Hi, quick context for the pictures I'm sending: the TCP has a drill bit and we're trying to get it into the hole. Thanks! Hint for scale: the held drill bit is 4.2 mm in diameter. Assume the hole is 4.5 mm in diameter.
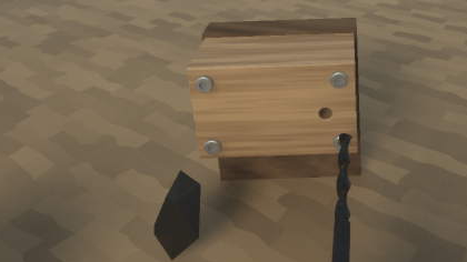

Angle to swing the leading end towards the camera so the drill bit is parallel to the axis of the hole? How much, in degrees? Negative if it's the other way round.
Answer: -2
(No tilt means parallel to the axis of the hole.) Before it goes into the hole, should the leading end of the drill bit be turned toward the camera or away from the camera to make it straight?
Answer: away
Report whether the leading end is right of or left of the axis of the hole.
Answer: right
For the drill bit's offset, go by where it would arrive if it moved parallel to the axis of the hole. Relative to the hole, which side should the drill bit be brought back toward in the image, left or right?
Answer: Left
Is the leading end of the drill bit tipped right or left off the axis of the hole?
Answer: right
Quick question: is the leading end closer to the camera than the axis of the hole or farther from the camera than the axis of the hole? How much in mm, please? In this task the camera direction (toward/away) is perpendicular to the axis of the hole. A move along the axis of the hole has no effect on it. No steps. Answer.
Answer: 0.2 mm farther
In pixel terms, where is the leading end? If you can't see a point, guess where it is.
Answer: (345, 135)
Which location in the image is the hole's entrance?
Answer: (325, 114)
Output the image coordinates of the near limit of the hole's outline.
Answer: (325, 108)
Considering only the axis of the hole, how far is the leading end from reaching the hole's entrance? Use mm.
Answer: 11.6 mm
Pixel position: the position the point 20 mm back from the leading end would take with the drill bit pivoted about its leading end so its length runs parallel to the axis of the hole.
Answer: (346, 178)
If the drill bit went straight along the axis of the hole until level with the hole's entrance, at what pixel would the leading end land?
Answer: (345, 115)
